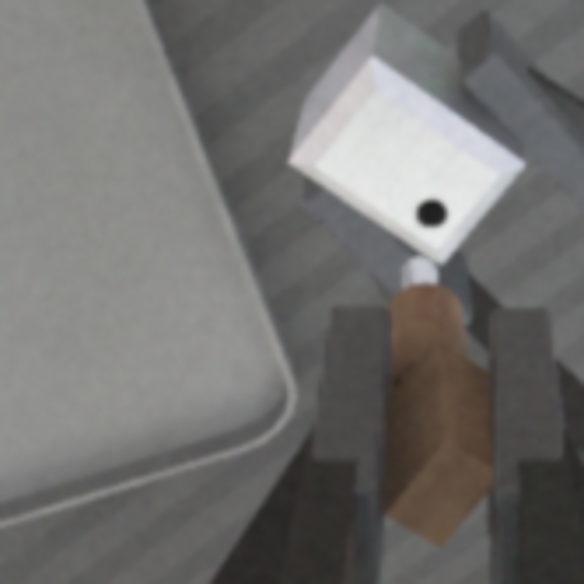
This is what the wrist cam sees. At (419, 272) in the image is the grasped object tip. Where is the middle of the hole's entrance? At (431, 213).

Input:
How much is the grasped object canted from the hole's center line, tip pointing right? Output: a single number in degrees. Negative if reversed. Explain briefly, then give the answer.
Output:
Tip at (419, 272)
30 mm back along its center line: (435, 414)
If it were straight, that would be at (412, 425)
The difference has a component of 22.6 px right
At about 10.64 px/mm, that's 22.6 / 10.64 = 2.1 mm
Its rear end leans asin(2.1 / 30) = 4° that way, so its tip points left
=> -4

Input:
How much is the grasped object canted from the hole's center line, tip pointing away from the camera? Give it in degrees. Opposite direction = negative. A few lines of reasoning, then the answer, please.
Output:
Tip at (419, 272)
30 mm back along its center line: (435, 414)
If it were straight, that would be at (412, 425)
The difference has a component of 11.4 px toward the camera
At about 9.21 px/mm, that's 11.4 / 9.21 = 1.2 mm
Its rear end leans asin(1.2 / 30) = 2° that way, so its tip points away from the camera
=> 2

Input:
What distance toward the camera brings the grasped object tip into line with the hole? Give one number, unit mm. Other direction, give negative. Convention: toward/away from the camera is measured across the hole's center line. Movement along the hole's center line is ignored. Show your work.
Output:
Tip at (419, 272), hole at (431, 213)
Gap along the axis ≈ 17.2 mm
Pushed straight in, it lands at (422, 205)
Its miss has a component of 7.8 px toward the camera
Scale that way ≈ 7.25 px/mm
Offset = 7.8 / 7.25 = 1.1 mm
=> -1.1

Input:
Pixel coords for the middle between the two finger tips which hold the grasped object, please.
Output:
(439, 380)

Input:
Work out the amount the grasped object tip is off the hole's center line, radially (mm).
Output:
1.6 mm
